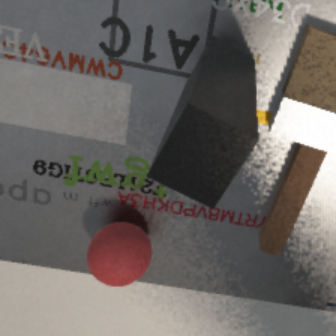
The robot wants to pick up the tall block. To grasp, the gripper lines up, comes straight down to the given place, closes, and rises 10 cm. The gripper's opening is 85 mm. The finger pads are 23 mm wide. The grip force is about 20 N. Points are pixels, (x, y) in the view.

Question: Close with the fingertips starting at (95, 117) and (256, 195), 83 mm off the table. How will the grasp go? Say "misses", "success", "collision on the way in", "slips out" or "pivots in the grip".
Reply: success
